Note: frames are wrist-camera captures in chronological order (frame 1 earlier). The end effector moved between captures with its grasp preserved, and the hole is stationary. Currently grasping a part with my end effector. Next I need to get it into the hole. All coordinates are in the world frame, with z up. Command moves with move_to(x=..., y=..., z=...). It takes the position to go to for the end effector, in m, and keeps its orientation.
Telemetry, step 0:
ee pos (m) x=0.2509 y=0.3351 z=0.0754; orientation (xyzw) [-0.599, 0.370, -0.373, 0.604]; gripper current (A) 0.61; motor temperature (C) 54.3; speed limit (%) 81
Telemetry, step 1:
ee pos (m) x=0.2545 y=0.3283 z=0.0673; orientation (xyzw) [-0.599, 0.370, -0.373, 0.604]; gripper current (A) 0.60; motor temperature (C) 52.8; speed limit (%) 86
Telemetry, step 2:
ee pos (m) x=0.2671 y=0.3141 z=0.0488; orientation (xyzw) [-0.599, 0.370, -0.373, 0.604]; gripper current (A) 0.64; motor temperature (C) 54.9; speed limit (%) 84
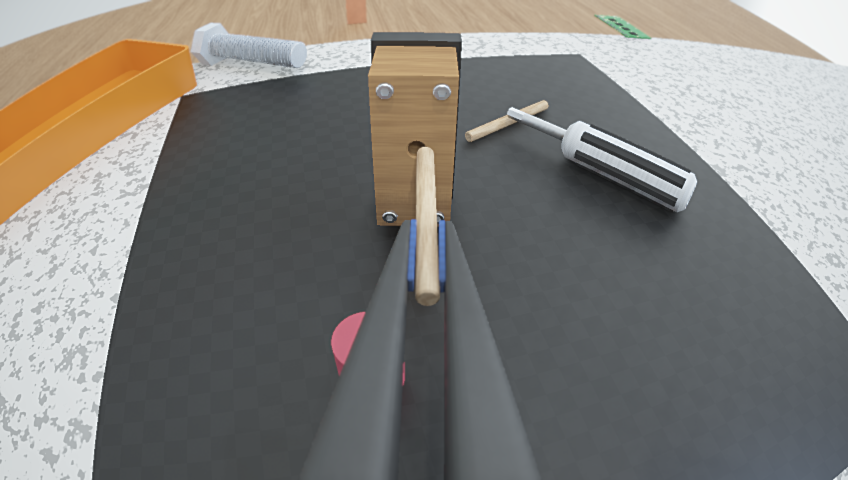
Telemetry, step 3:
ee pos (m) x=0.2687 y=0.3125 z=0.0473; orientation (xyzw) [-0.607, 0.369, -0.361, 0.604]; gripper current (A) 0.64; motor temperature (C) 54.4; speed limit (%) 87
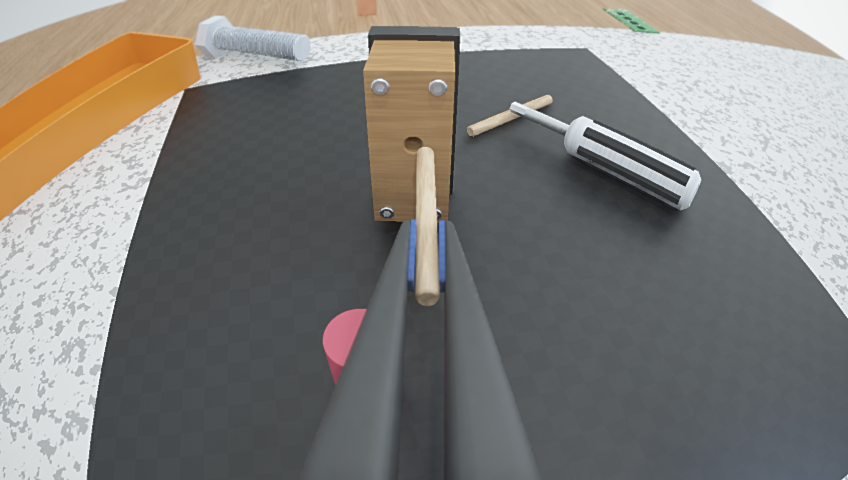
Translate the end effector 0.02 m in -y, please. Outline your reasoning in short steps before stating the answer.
Now at x=0.2687 y=0.3125 z=0.0473
Move by x=0.0000 y=-0.0200 z=0.0000
x: 0.2687 + 0.0000 = 0.2687
y: 0.3125 - 0.0200 = 0.2925
z: 0.0473 + 0.0000 = 0.0473
Answer: move_to(x=0.2687, y=0.2925, z=0.0473)
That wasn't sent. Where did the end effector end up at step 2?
x=0.2671 y=0.3141 z=0.0488
